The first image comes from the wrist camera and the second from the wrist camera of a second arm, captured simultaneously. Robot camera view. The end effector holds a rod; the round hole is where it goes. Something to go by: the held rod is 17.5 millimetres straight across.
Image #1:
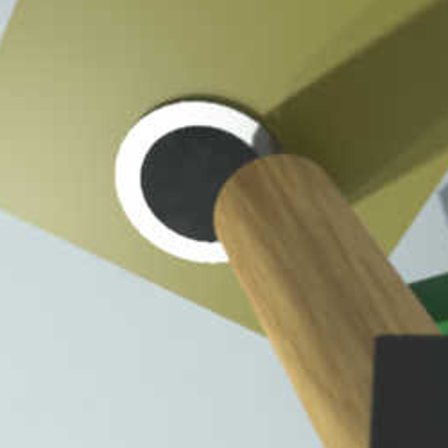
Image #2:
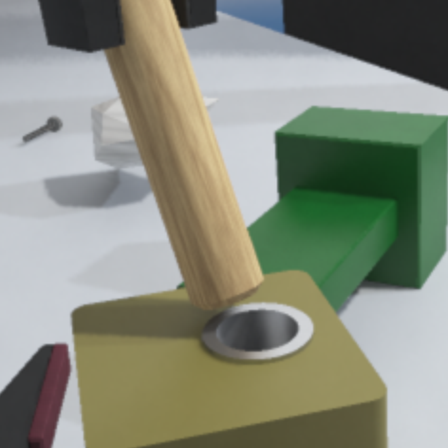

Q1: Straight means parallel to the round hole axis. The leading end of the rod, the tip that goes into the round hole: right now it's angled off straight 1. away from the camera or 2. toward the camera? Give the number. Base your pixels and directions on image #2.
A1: 2
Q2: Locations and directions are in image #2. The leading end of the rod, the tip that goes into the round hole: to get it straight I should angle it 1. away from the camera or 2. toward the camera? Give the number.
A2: 1
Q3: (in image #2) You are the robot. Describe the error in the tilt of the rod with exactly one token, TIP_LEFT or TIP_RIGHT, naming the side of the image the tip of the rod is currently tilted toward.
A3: TIP_RIGHT
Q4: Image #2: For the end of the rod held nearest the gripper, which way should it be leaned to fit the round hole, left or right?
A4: right
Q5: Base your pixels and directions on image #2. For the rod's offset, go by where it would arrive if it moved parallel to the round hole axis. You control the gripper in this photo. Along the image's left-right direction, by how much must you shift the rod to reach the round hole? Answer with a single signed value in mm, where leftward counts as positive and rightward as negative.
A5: -5.7 mm
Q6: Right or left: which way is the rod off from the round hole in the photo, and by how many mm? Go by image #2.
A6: Left, 5.7 mm
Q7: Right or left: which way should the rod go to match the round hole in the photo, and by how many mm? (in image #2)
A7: Right, 5.7 mm
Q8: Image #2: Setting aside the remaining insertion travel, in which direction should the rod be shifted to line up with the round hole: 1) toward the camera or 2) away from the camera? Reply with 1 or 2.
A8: 1
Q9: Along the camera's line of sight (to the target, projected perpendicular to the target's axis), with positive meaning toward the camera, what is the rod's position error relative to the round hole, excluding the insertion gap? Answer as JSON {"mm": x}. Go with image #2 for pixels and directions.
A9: {"mm": -8.1}
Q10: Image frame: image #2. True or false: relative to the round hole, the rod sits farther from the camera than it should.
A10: True
